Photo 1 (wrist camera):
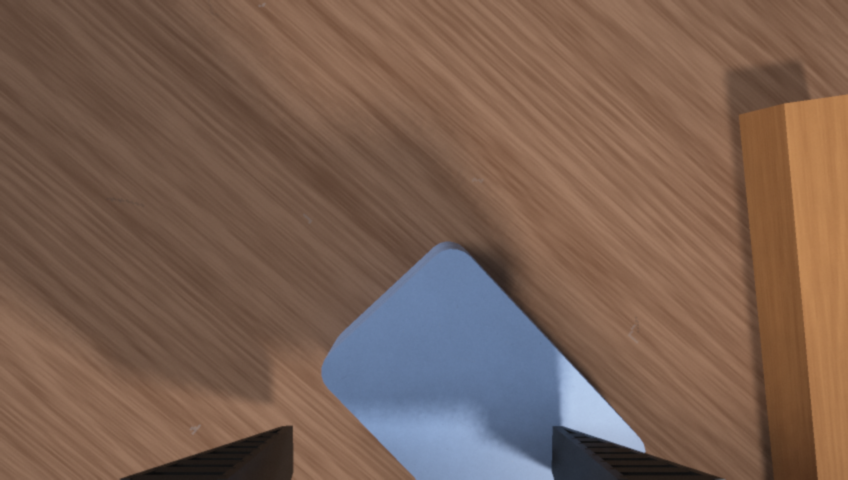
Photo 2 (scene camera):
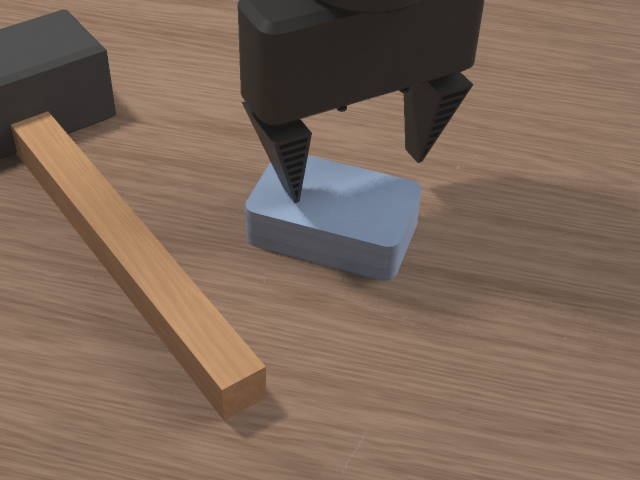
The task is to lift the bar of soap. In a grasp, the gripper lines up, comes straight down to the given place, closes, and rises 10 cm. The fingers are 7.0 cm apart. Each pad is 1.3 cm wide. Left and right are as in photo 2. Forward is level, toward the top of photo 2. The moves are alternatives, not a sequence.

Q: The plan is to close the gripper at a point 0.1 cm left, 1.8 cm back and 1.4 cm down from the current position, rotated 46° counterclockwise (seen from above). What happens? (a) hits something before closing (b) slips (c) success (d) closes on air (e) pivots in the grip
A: c

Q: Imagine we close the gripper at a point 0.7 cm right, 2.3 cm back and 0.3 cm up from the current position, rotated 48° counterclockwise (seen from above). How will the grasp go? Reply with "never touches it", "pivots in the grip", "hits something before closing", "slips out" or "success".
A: never touches it

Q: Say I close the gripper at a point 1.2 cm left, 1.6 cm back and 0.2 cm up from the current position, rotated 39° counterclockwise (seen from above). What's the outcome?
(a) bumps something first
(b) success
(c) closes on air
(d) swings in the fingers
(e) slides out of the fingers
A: c

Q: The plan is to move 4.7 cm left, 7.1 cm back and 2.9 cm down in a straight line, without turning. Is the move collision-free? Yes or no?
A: No

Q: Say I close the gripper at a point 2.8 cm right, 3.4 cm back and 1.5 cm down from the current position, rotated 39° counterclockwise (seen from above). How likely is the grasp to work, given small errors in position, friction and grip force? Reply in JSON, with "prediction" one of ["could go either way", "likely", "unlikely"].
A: {"prediction": "likely"}

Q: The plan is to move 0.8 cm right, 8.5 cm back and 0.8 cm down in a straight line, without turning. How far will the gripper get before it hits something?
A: About 0.7 cm
